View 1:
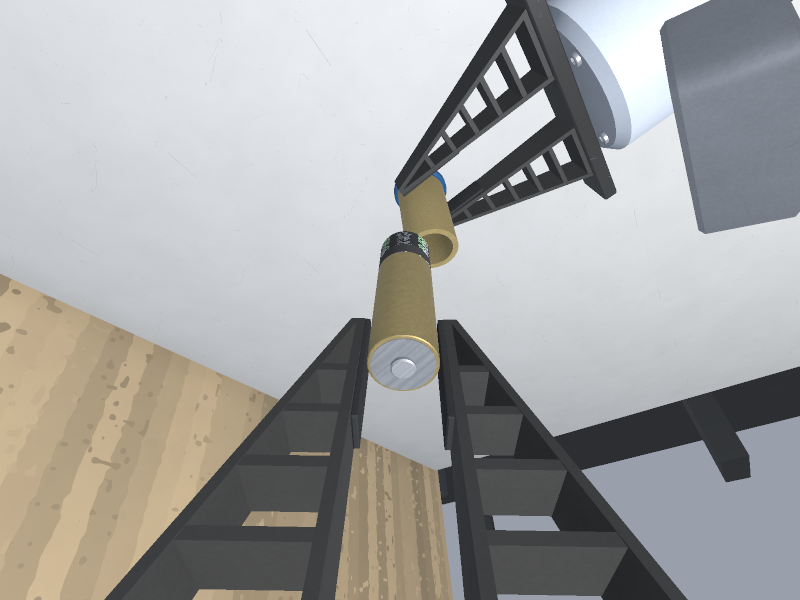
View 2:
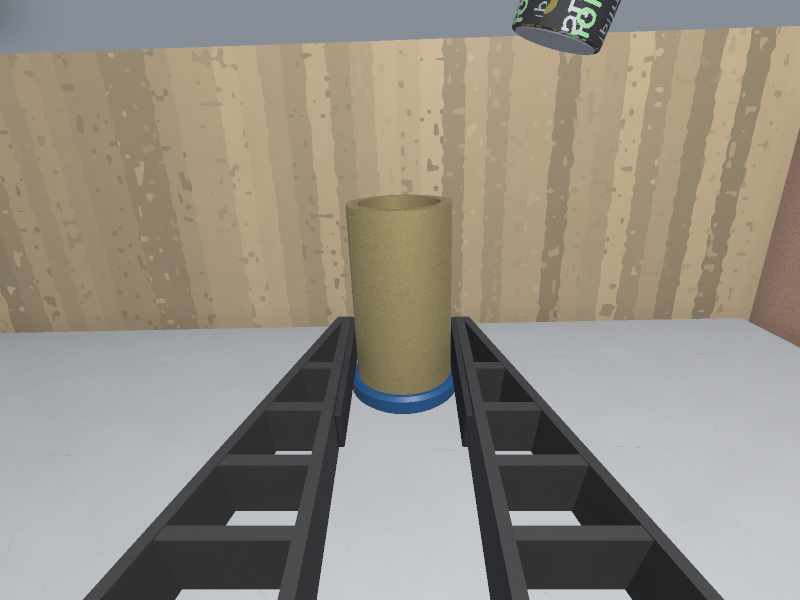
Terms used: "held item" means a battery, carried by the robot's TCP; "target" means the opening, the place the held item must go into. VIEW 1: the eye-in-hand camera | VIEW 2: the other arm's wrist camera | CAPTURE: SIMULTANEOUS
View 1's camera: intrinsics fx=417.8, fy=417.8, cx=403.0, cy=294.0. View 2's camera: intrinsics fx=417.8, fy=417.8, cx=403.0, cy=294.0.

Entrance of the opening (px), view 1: (432, 249)
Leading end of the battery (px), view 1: (405, 253)
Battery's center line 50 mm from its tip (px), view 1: (403, 365)
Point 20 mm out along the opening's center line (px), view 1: (440, 288)
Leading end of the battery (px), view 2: (553, 42)
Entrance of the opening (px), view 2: (398, 201)
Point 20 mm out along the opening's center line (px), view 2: (394, 81)
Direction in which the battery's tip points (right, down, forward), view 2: [-0.27, 0.86, 0.42]
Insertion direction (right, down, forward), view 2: [0.03, 0.93, 0.36]
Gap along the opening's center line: 24.7 mm
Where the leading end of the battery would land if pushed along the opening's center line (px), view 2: (540, 199)
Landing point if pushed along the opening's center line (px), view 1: (397, 202)
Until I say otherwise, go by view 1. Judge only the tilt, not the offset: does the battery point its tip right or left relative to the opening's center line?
Right
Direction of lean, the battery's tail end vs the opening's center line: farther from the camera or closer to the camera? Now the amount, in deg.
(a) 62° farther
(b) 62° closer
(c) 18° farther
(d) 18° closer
d
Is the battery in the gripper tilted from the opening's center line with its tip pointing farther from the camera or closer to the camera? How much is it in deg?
Farther, 18°
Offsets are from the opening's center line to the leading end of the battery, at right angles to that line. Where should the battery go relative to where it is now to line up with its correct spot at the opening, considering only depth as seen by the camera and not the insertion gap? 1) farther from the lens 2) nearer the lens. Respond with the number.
1
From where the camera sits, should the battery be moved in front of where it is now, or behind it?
behind
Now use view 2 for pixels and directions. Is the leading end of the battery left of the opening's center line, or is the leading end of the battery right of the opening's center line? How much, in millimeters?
Right, 25.6 mm
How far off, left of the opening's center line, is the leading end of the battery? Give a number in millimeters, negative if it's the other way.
-25.6
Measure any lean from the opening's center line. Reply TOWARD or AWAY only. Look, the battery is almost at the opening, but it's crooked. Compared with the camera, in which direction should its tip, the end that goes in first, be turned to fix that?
TOWARD
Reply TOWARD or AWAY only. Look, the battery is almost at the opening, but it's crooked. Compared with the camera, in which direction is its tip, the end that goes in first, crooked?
AWAY
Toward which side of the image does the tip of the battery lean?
Left
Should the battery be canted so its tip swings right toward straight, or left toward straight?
Right
